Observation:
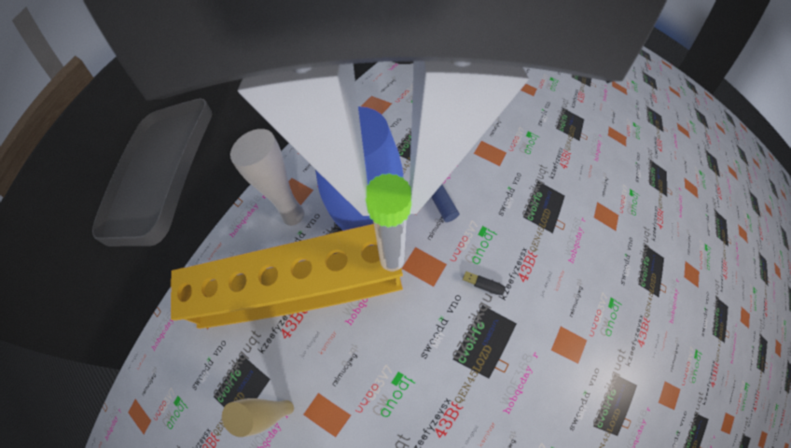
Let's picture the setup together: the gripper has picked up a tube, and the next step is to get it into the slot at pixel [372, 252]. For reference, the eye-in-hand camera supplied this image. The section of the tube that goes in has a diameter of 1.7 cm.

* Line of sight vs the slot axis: 22°
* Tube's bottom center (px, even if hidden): [392, 260]
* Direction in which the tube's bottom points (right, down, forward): [0.01, 0.43, 0.90]
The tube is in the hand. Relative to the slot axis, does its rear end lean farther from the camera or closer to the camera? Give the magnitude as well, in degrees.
Closer, 2°
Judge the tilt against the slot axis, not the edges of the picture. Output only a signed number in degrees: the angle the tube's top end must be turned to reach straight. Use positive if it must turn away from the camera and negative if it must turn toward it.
2
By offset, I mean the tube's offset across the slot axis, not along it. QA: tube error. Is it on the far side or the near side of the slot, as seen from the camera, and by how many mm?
Near side, 13.5 mm
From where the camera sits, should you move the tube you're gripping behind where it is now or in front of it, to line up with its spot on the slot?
Behind
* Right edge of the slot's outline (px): [383, 250]
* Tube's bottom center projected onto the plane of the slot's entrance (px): [392, 265]
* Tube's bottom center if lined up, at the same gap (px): [370, 246]
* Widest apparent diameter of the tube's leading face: 21 px
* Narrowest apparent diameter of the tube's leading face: 20 px
